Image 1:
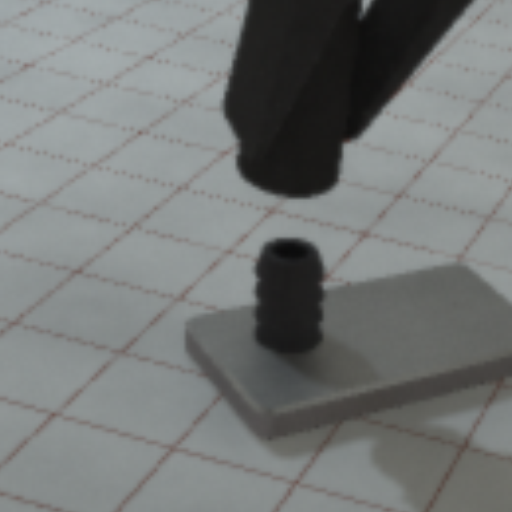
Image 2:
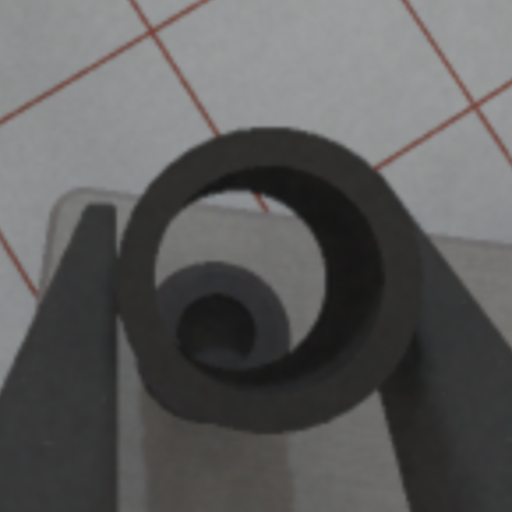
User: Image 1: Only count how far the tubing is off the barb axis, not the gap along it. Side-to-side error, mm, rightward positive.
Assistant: -0.9 mm

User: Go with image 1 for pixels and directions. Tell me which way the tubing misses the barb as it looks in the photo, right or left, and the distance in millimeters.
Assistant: Left, 0.9 millimeters

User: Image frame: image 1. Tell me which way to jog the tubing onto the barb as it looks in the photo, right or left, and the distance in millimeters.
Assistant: Right, 0.9 millimeters

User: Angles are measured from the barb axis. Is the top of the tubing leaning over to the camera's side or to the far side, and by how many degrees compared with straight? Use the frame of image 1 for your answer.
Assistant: To the camera's side, 6 degrees.

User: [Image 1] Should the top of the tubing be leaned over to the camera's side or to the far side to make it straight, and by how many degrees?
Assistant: To the far side, 6 degrees.

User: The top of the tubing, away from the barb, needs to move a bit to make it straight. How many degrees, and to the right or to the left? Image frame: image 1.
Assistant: 4° to the left

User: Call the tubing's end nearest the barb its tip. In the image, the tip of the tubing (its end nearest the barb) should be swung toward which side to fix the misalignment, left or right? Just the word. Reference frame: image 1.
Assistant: right

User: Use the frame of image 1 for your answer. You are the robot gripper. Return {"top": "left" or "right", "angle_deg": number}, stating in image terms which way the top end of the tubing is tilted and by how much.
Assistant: {"top": "right", "angle_deg": 4}

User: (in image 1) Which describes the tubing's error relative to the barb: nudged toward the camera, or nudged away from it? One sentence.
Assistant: It's nudged away from the camera.

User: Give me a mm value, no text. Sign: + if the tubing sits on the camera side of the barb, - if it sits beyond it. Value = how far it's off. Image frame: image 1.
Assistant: -2.9

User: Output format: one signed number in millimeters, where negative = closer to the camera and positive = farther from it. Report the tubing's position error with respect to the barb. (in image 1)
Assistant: 2.9
